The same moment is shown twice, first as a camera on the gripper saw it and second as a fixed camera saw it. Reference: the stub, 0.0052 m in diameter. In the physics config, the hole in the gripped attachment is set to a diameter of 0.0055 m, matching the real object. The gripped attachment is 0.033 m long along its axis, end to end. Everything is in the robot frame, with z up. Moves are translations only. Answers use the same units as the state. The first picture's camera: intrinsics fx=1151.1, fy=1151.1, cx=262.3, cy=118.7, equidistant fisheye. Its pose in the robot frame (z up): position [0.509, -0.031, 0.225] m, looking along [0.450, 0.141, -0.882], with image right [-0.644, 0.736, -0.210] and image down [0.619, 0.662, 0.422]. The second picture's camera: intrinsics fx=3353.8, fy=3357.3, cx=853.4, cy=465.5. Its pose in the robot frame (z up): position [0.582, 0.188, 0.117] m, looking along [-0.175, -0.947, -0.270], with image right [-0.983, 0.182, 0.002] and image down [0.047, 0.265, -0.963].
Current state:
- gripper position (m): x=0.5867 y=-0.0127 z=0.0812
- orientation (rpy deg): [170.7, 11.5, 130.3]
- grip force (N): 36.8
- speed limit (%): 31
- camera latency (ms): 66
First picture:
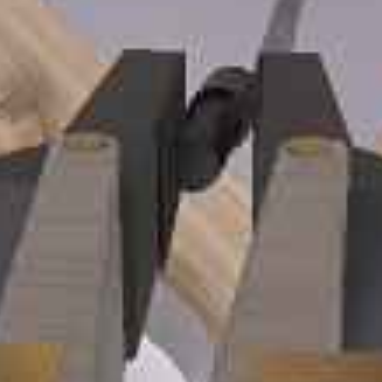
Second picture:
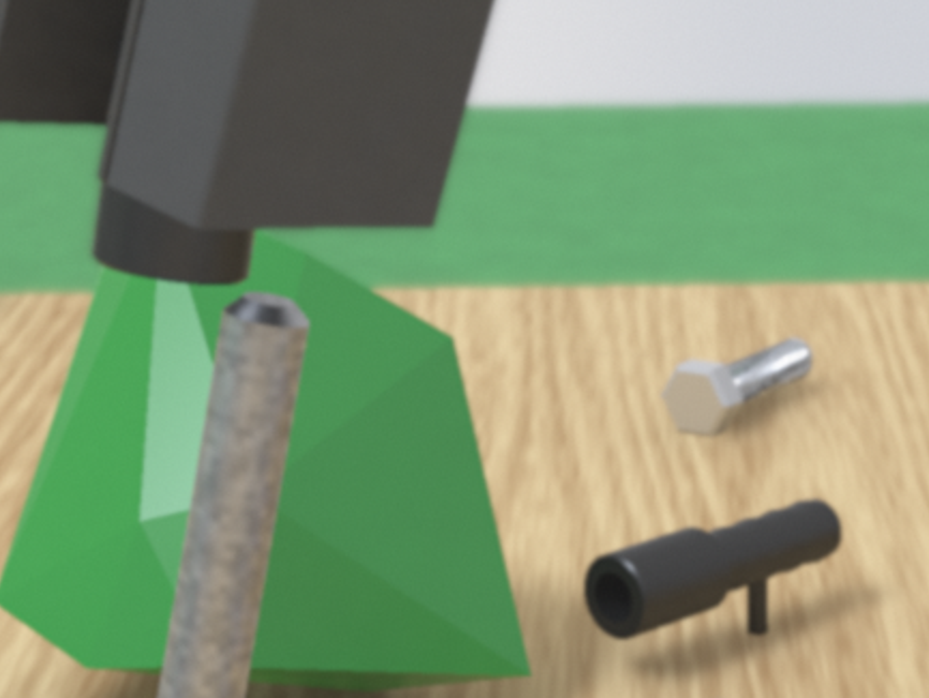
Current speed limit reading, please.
31%
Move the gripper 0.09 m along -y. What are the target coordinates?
x=0.5867 y=-0.1027 z=0.0812
